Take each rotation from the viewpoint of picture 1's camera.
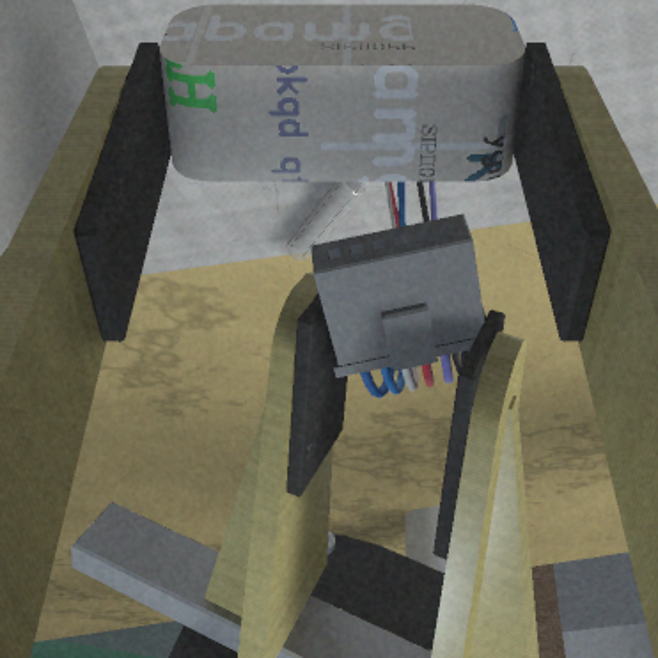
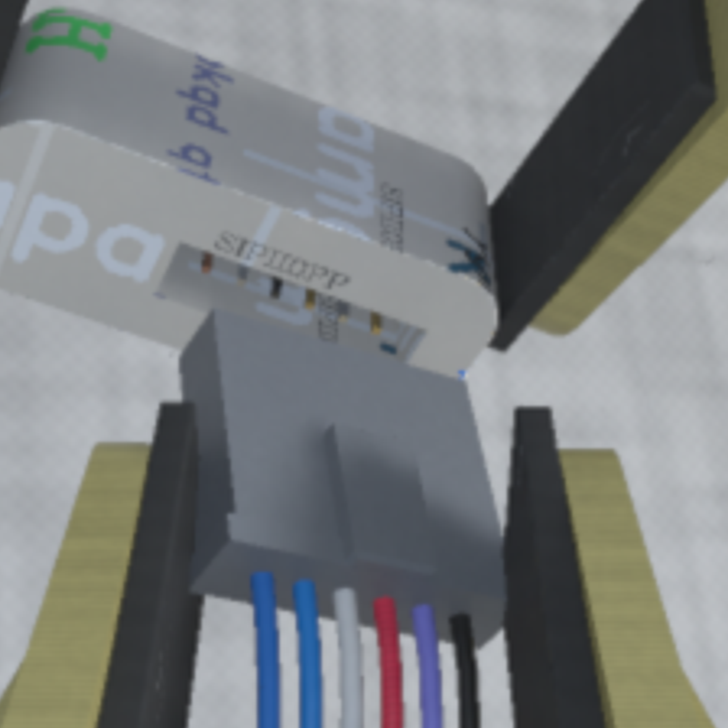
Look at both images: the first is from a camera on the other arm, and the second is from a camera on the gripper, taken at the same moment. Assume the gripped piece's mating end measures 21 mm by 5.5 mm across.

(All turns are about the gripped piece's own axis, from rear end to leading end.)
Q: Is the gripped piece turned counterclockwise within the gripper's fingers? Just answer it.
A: Yes

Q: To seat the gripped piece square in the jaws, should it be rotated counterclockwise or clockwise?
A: Clockwise
